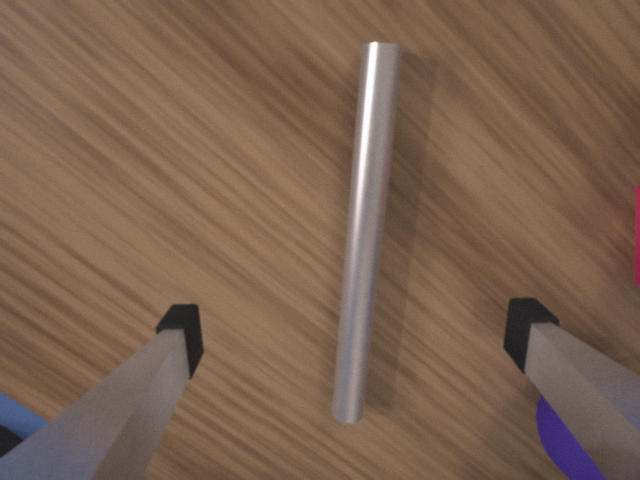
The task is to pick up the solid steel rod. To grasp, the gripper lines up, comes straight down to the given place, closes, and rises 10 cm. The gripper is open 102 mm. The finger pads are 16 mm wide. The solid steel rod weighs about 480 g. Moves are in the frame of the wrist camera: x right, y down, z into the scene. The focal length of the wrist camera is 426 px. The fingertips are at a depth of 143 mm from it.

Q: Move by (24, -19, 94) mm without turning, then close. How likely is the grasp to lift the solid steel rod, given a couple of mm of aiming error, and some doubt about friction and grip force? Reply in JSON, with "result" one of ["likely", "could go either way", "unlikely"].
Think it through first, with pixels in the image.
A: Open fingertips: (292, 260) and (475, 257)
Their height above the table: 6 mm
Way in: clear.
The fingers overlap it by 13 mm from their tips.
Width at the pads: 19 mm
Once gripped, the pads press on it head-on.
Weight: about 480 g
Center of mass: (362, 254), 4 mm horizontally from the middle of where it's gripped
The pads can hold that.
Answer: {"result": "likely"}

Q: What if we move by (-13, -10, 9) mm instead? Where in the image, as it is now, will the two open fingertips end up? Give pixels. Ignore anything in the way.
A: (172, 295) and (457, 290)

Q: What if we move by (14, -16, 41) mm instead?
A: (259, 271) and (495, 267)

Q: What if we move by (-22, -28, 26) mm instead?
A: (164, 245) and (421, 240)
